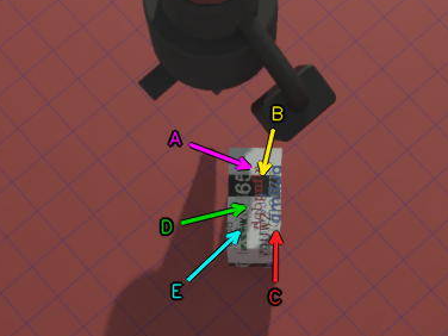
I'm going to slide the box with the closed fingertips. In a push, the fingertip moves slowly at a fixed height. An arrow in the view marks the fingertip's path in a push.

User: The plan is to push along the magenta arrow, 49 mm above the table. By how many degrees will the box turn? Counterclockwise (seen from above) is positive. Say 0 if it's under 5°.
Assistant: -17
